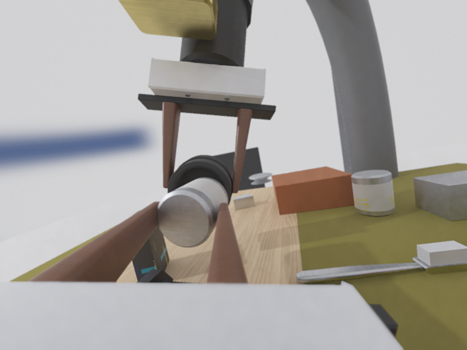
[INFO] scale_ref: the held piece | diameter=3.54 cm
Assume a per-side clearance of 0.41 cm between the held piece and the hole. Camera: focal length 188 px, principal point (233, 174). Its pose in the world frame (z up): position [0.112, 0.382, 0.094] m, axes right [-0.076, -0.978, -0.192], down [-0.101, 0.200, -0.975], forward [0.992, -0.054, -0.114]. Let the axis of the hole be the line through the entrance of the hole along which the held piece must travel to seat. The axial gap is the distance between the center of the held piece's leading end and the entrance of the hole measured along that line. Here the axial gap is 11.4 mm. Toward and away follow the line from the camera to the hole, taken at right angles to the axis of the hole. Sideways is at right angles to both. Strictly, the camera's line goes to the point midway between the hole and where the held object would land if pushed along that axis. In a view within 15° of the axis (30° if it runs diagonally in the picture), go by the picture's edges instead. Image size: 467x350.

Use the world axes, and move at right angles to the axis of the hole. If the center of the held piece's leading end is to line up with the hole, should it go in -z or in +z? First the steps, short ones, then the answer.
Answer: Move right ≈ -7.4 mm, along [-0.01, -0.82, -0.58]
Move away from the camera ≈ 2.3 mm, along [0.13, 0.57, -0.81]
z: -7.4 × -0.58 + 2.3 × -0.81 = 2.4 mm
Final answer: +z
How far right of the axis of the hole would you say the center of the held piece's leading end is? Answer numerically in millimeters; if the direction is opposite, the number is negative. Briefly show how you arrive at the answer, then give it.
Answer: Leading end at (206, 198), hole at (199, 193)
Gap along the axis ≈ 11.4 mm
Pushed straight in, it lands at (208, 194)
Its miss has a component of 8.7 px right
Scale that way ≈ 1.17 px/mm
Offset = 8.7 / 1.17 = 7.4 mm
Final answer: +7.4
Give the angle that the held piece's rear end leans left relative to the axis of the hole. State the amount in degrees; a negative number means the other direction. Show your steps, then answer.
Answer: Leading end at (206, 198)
30 mm back along its center line: (192, 212)
If it were straight, that would be at (201, 214)
The difference has a component of 9.2 px left
At about 1.56 px/mm, that's 9.2 / 1.56 = 5.9 mm
Its rear end leans asin(5.9 / 30) = 11° that way, so its leading end points right
Final answer: +11
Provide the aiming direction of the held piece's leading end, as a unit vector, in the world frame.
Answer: [0.96, -0.26, 0.02]
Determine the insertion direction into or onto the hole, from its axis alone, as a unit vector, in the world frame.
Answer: [0.99, -0.08, 0.11]
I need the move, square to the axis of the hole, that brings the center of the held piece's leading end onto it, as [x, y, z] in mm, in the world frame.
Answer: [0.4, 7.4, 2.4]
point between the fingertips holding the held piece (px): (191, 211)
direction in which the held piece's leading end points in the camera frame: [0.18, -0.17, 0.97]
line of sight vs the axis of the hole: 20 degrees
